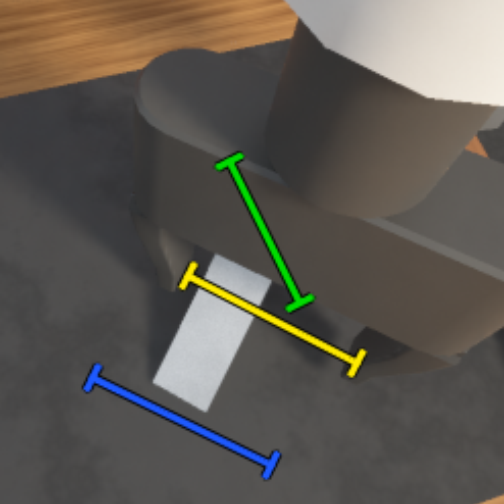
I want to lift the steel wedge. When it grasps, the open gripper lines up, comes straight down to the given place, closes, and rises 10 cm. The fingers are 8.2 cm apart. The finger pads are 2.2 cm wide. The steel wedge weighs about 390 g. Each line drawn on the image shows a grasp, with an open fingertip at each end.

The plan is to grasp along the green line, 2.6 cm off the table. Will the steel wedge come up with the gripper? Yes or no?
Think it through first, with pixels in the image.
Open fingertips: [229, 161] and [299, 303]
Way in: clear.
The fingers overlap it by 2.0 cm from their tips.
They meet a corner or a slope.
That's too steep for friction to hold.
Answer: No
